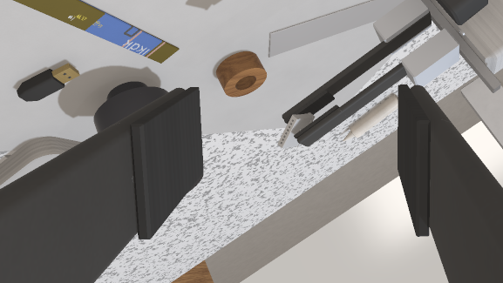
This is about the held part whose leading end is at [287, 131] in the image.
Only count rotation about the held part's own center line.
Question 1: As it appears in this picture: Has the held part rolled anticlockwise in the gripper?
Yes
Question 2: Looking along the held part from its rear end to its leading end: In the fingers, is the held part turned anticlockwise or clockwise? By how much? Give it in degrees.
Clockwise, 18 deg
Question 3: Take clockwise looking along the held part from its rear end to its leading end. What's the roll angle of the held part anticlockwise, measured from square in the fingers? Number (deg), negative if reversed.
-18
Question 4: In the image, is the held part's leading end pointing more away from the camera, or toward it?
Toward
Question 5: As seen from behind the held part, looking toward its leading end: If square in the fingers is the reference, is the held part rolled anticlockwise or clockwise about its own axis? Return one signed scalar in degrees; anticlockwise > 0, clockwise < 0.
-18
